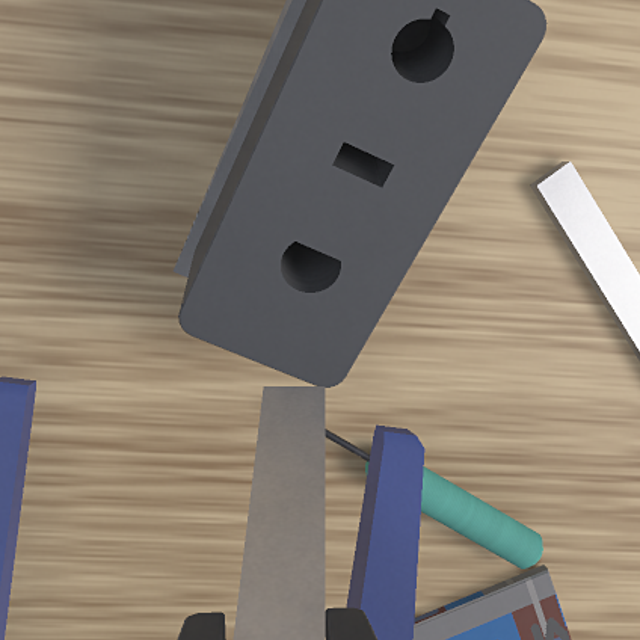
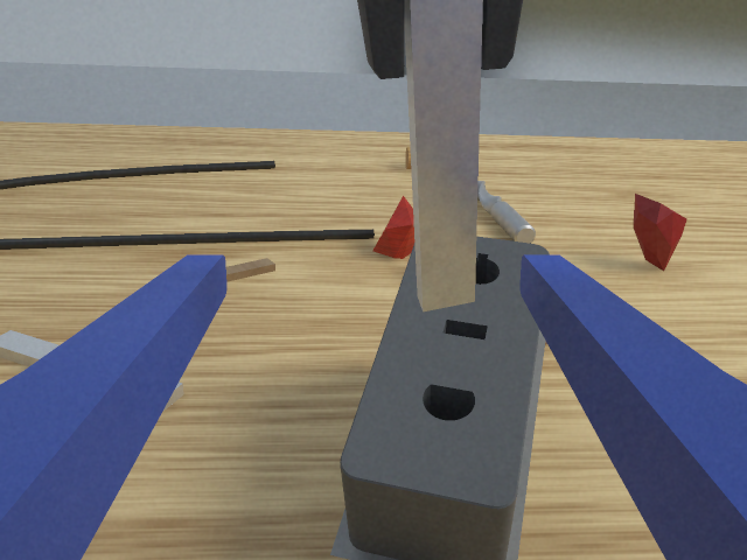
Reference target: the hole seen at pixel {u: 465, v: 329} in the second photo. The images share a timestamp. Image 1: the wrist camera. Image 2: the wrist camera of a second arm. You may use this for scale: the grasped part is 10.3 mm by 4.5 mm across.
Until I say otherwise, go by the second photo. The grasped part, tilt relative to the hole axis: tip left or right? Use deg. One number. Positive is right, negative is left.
2
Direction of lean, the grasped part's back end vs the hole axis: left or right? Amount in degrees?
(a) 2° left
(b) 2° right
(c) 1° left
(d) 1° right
a
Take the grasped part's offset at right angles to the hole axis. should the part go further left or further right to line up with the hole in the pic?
further right
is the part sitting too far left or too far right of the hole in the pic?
too far left
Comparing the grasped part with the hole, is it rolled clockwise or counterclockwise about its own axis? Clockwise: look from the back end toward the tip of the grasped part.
Counterclockwise
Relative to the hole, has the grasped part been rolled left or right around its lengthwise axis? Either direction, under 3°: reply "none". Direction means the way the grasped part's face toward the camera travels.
Right
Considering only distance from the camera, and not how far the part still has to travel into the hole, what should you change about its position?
Move it farther from the camera
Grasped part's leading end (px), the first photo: [294, 397]
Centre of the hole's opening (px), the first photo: [363, 165]
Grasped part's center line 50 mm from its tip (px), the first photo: [281, 631]
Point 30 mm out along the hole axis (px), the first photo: [376, 221]
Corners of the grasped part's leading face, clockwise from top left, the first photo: [263, 386], [325, 386], [325, 408], [264, 408]
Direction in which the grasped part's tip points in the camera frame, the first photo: [0.06, -0.47, 0.88]
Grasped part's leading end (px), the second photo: [445, 298]
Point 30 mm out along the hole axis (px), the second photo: [471, 240]
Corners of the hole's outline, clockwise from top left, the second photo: [446, 319], [487, 325], [484, 339], [442, 333]
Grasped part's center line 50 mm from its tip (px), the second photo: [443, 59]
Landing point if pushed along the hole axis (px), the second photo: [441, 422]
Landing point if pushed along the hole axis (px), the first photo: [294, 293]
